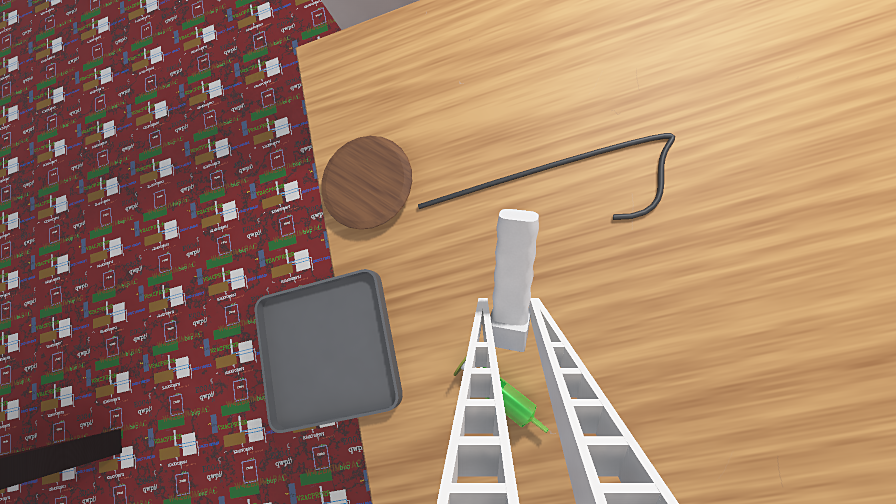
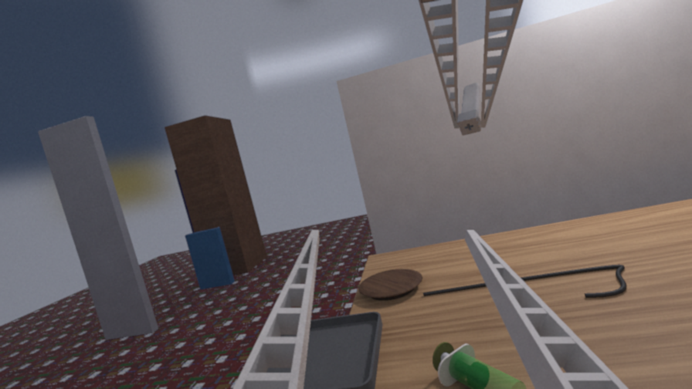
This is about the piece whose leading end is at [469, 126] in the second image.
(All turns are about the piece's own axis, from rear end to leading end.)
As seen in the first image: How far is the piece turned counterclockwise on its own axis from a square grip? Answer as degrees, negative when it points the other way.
-16
